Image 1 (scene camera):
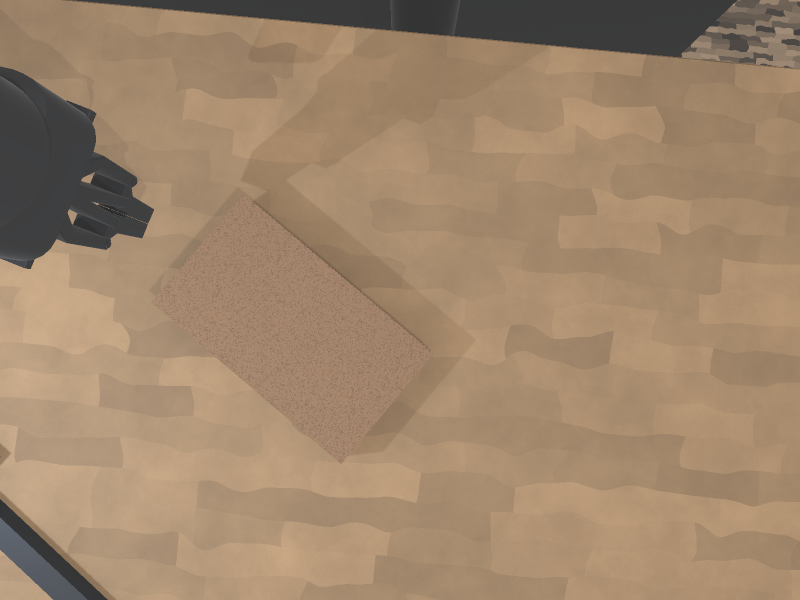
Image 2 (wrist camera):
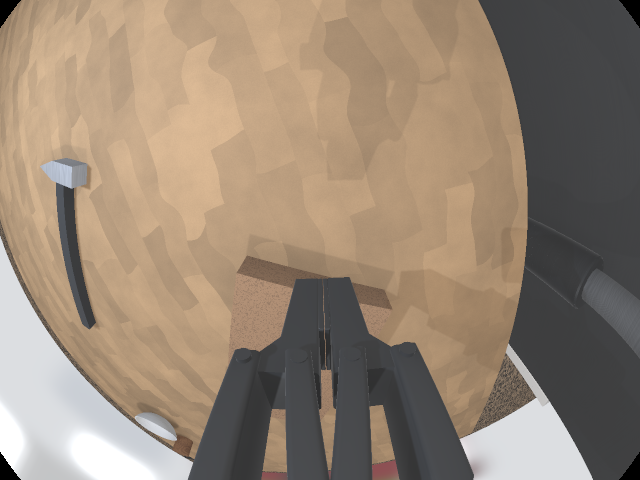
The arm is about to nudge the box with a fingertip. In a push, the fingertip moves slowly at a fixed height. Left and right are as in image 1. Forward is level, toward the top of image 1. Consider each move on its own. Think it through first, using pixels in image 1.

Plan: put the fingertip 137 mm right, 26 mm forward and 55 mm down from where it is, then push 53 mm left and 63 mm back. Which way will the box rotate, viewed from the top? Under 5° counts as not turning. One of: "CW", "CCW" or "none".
Center of mass: [295, 327]
Path: [333, 199] to [267, 276]
Looking along the push, its line passes 43 mm right of the center of mass.
Pushing on the right turns it counterclockwise.
Answer: CCW

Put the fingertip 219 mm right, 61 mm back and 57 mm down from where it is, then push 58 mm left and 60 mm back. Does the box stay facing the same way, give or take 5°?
Center of mass: [295, 327]
Path: [433, 305] to [362, 379]
Looking along the push, its line passes 70 mm left of the center of mass.
Pushing on the left turns it clockwise.
Answer: No.
